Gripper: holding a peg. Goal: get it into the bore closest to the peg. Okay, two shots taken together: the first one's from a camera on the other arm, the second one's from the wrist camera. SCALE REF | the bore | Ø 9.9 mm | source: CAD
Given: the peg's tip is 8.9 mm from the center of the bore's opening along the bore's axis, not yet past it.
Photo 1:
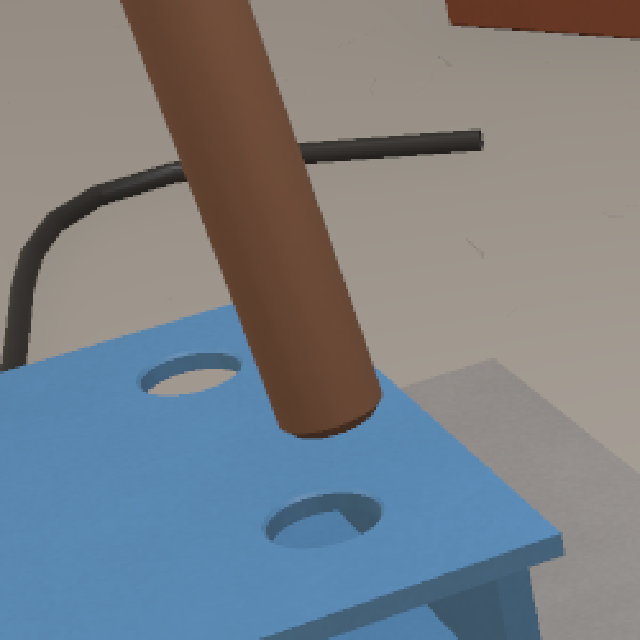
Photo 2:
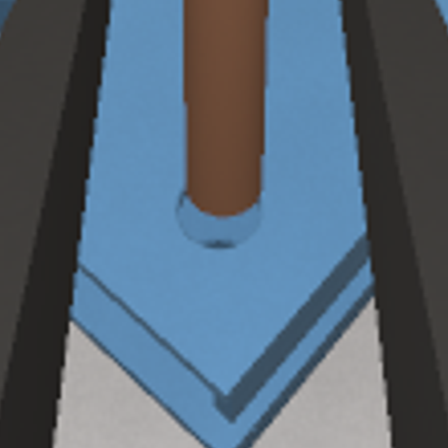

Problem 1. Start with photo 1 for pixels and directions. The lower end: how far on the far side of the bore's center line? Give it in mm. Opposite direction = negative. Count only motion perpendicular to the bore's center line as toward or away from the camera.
-1

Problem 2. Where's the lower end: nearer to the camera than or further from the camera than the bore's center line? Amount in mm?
Nearer, 1 mm

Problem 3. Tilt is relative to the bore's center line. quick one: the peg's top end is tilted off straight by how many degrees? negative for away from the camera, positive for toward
-4.7°

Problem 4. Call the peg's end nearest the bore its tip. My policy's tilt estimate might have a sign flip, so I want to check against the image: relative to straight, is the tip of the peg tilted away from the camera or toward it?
The tip is tilted toward the camera.

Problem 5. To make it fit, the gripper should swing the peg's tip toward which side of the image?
Left

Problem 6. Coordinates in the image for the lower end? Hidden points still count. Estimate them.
(334, 420)

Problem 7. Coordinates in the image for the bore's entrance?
(323, 517)

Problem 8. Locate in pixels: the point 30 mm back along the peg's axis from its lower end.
(203, 51)

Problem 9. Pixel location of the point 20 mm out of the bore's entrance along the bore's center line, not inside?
(270, 292)

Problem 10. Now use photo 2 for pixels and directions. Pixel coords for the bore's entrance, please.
(219, 207)

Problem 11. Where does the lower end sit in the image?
(223, 190)

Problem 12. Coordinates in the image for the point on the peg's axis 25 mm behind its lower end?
(225, 31)

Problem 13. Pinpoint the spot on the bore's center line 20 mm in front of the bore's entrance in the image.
(220, 111)

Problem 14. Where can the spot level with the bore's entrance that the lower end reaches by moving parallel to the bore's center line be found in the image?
(223, 231)

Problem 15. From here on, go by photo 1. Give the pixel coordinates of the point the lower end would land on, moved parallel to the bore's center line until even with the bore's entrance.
(356, 517)
